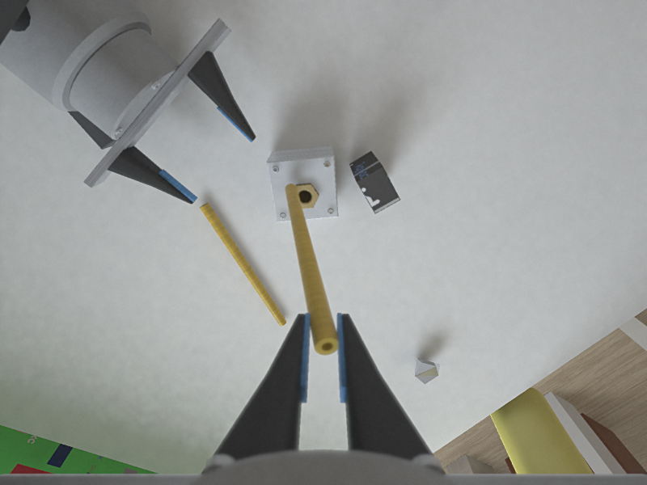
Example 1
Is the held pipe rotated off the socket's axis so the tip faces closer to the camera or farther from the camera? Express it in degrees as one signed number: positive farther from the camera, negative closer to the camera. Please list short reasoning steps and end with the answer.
Tip at [290, 189]
50 mm back along its center line: [298, 221]
If it were straight, that would be at [285, 218]
The difference has a component of 2.0 px farther from the camera
At about 1.65 px/mm, that's 2.0 / 1.65 = 1.2 mm
Its tail end leans asin(1.2 / 50) = 1° that way, so its tip points closer to the camera
Answer: -1
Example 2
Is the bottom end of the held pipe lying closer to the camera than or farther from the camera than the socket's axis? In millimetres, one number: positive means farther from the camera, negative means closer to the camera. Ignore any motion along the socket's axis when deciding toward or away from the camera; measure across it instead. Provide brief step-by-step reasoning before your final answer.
Tip at [290, 189], socket at [304, 197]
Gap along the axis ≈ 2.1 mm
Pushed straight in, it lands at [291, 188]
Its miss has a component of 6.7 px closer to the camera
Scale that way ≈ 1.36 px/mm
Offset = 6.7 / 1.36 = 4.9 mm
Answer: -4.9
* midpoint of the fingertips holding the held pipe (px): [323, 320]
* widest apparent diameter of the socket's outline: 14 px
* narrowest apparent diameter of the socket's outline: 13 px
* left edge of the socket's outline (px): [298, 196]
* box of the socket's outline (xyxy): [298, 190, 311, 203]
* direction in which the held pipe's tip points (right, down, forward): [-0.17, -0.50, 0.85]
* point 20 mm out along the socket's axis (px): [304, 207]
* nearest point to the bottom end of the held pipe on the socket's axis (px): [304, 198]
